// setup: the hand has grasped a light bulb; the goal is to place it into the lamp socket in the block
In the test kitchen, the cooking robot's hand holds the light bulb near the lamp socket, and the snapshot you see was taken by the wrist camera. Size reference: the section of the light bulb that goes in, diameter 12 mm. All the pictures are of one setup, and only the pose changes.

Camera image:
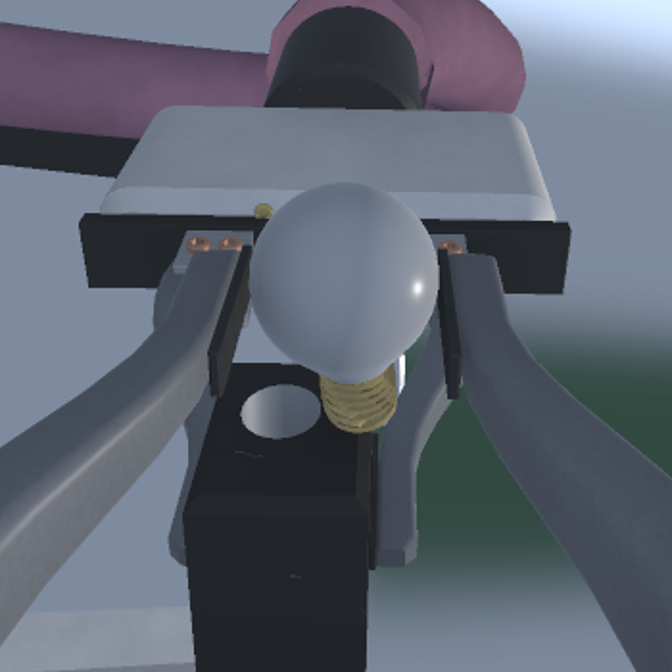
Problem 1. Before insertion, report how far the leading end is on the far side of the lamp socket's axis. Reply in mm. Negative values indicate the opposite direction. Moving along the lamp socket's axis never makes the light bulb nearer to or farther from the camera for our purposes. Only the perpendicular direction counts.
-1.6
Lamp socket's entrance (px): (281, 410)
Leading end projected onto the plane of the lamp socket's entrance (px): (361, 413)

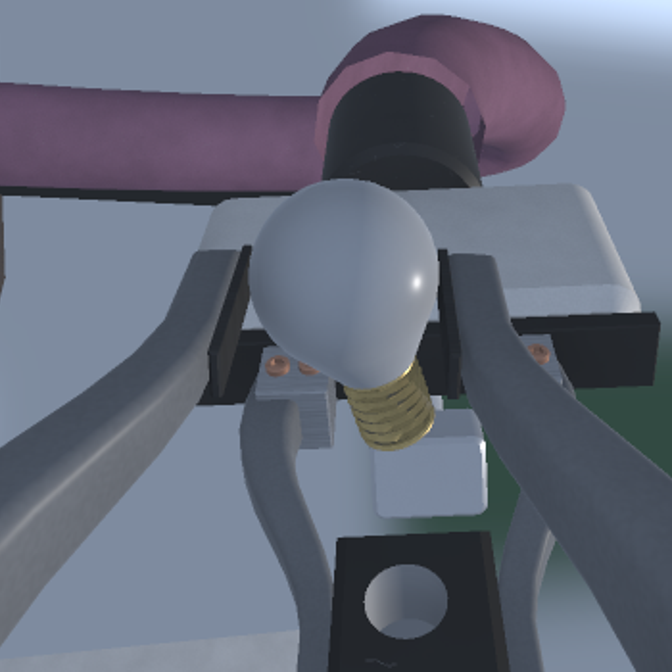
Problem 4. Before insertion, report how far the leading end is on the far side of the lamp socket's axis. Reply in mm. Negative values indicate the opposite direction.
9.6
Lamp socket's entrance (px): (406, 599)
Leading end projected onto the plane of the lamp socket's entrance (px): (405, 547)

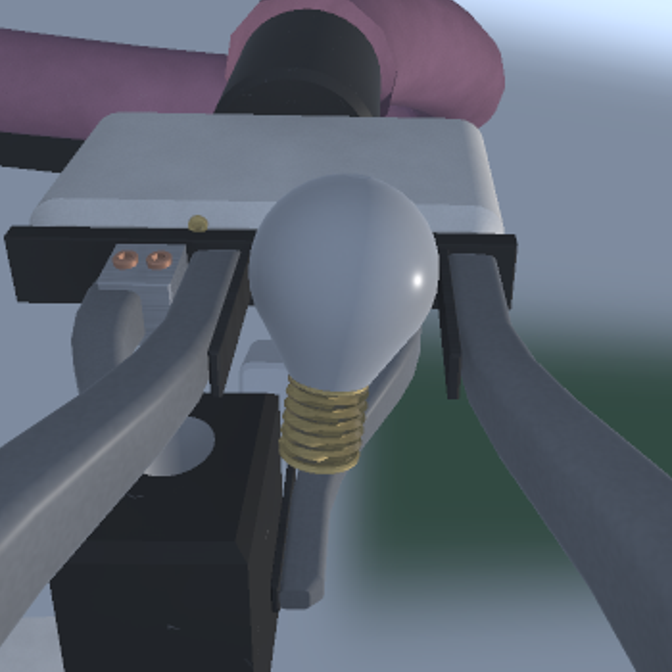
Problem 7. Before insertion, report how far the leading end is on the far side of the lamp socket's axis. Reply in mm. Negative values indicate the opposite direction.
-9.9
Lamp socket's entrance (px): (171, 444)
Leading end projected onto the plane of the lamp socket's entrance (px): (318, 473)

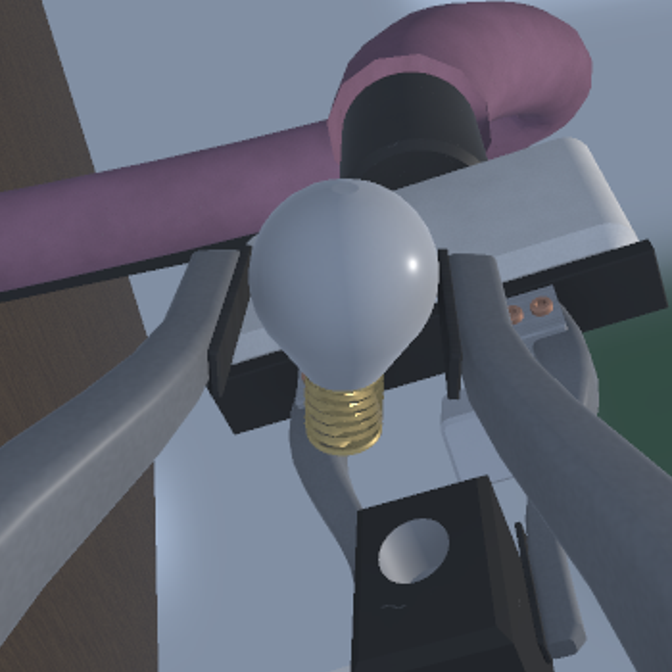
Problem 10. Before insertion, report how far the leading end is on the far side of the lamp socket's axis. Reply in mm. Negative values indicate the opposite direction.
-4.5
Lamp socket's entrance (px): (413, 549)
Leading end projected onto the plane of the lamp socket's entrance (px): (411, 575)

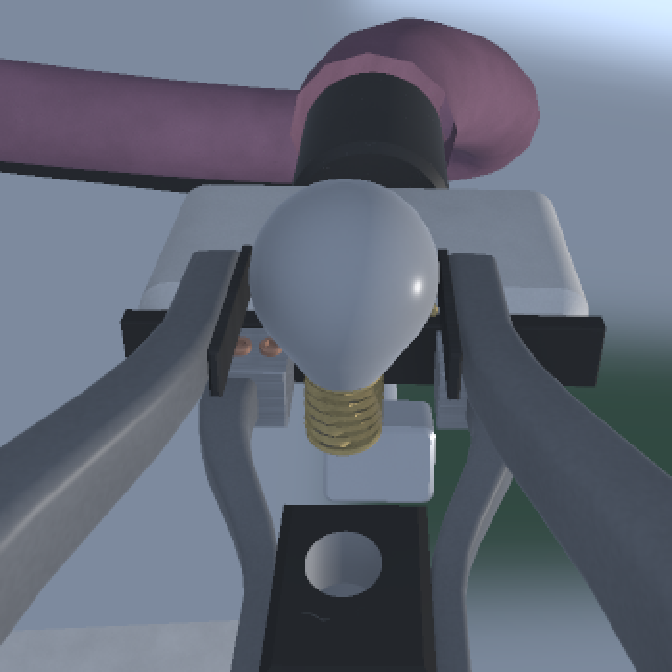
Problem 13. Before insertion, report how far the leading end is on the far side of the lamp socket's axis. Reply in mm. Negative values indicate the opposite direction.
0.0
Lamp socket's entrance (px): (343, 562)
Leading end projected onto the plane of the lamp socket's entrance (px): (343, 562)

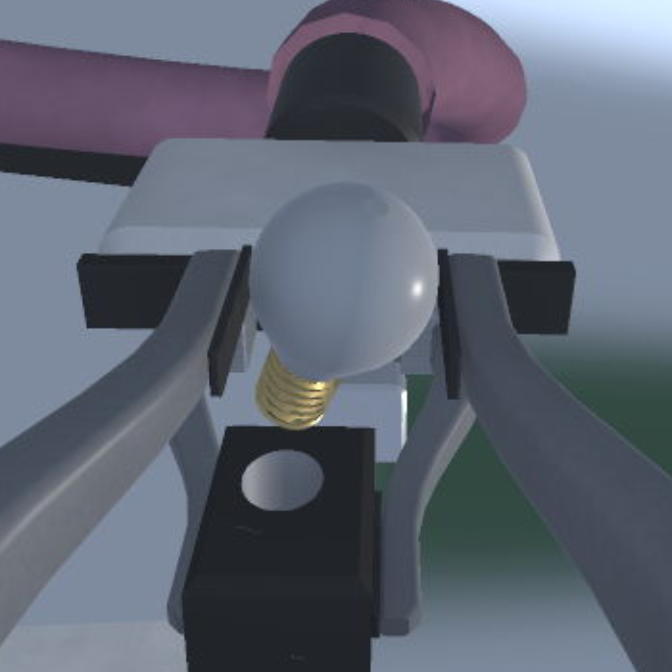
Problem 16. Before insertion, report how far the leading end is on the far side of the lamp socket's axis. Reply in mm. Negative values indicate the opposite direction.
4.7
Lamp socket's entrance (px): (282, 479)
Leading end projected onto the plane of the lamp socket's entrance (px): (291, 456)

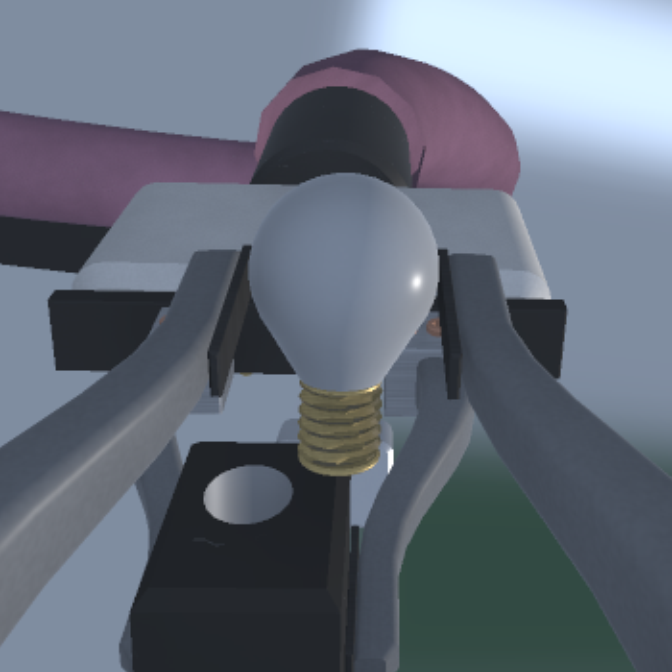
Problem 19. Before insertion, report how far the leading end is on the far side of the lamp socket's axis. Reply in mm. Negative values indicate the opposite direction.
-2.3
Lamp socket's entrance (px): (248, 493)
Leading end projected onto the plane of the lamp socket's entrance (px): (338, 498)

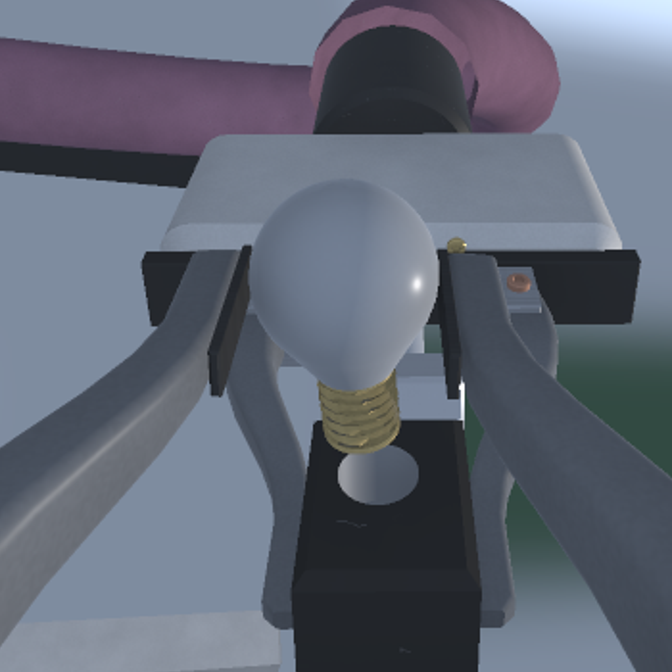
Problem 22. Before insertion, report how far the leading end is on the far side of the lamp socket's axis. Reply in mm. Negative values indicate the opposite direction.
0.3
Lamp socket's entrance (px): (378, 473)
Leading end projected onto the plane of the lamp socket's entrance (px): (363, 472)
